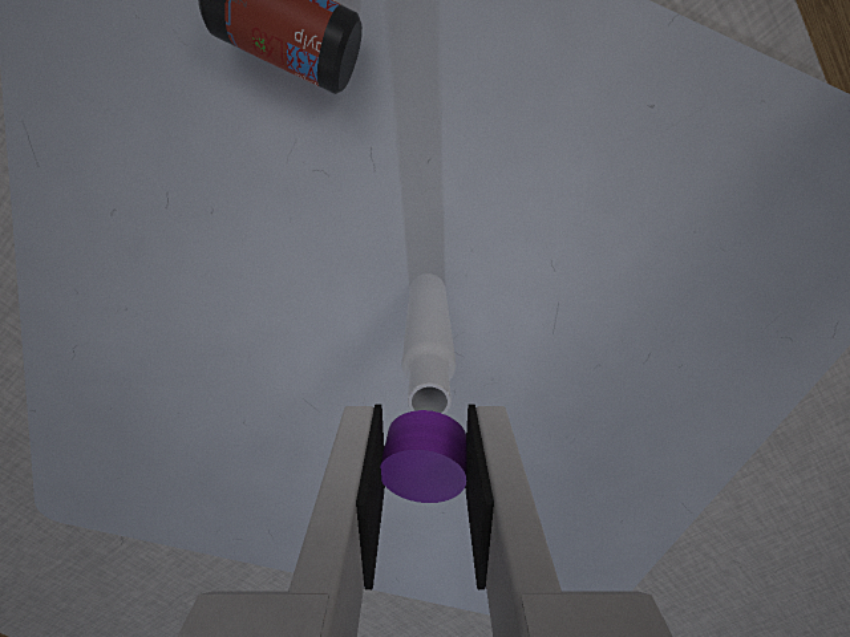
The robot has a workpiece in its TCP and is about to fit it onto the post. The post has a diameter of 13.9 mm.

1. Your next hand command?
Tilt the workpiece's back end 6° right and 10° closer to the camera, pivoting on its leading end. Shift the workpiece 0.7 mm right and 8.8 mm farther from the camera. Then guide it straight on.
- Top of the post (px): [429, 401]
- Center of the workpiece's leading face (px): [427, 437]
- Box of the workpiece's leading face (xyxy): [388, 409, 466, 462]
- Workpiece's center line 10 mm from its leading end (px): [422, 473]
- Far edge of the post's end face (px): [429, 419]
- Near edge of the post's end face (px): [429, 383]
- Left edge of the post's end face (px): [407, 402]
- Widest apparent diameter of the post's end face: 44 px
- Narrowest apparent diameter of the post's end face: 36 px
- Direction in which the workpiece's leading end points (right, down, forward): [0.10, -0.56, 0.82]
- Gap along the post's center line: 26.5 mm
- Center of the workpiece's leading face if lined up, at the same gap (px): [430, 464]
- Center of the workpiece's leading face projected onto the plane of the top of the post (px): [426, 378]
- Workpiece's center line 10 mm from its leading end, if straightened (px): [427, 467]
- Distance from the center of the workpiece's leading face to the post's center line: 8.8 mm
